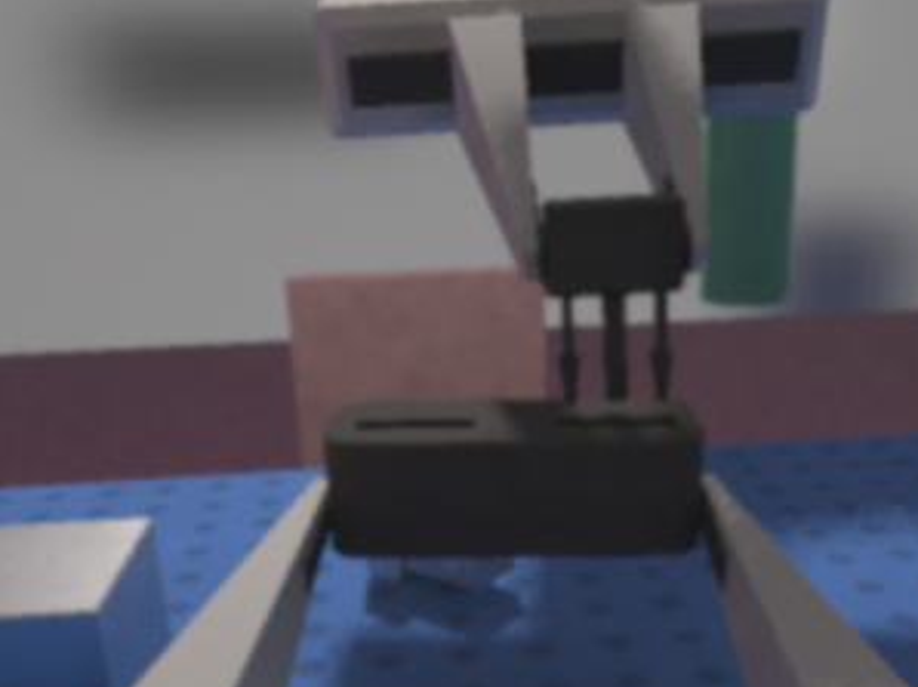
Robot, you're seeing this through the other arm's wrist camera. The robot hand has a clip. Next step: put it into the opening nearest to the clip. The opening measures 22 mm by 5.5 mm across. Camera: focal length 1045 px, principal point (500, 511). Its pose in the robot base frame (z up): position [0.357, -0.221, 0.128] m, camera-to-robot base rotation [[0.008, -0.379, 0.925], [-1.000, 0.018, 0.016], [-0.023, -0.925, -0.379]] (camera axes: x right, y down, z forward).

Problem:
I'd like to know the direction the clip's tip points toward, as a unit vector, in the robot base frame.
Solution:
[0.00, -0.03, -1.00]
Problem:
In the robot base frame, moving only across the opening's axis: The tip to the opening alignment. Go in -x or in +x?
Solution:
-x
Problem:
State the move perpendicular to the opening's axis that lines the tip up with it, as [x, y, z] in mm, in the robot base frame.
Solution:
[-6.1, 0.1, 0.0]
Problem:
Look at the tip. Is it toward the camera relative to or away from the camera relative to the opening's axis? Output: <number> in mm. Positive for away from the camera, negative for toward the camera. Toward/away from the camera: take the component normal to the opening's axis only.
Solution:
6.0
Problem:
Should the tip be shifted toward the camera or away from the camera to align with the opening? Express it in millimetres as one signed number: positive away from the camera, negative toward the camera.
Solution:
-6.0
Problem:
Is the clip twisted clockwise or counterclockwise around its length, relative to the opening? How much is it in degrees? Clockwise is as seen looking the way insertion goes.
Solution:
0 deg
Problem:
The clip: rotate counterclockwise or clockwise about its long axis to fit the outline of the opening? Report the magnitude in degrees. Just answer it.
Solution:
0 deg
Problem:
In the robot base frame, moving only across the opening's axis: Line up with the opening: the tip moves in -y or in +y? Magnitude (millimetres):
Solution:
+y, 0.1 mm
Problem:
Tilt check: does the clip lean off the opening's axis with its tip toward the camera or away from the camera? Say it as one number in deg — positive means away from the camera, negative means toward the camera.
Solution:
0
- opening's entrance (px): (617, 421)
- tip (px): (615, 398)
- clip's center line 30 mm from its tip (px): (612, 233)
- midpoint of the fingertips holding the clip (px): (615, 262)
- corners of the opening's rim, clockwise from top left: (556, 417), (676, 416), (680, 425), (557, 427)
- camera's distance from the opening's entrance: 19.2 cm
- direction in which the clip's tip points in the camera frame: [0.06, 0.92, 0.38]
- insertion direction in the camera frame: [0.01, 0.93, 0.38]
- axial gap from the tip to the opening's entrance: 2.5 mm
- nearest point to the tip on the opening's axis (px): (618, 408)
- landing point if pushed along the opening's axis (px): (615, 411)
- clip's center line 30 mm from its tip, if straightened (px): (620, 233)
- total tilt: 2 deg
